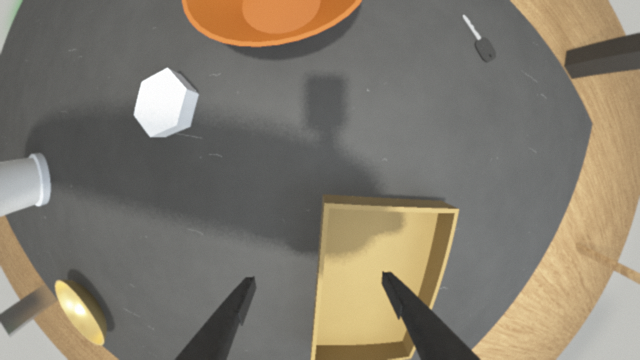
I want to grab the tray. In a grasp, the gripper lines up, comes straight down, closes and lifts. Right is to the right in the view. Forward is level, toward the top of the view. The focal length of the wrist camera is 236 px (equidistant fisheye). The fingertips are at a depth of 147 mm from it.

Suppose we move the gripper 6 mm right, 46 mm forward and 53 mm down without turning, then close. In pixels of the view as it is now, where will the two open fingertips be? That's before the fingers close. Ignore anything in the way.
[272, 199] and [376, 195]

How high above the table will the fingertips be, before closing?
22 mm

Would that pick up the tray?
No.

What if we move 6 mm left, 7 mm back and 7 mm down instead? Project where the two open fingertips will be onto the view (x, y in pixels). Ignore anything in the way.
[250, 284] and [369, 281]

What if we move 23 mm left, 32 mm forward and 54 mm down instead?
[241, 214] and [341, 212]
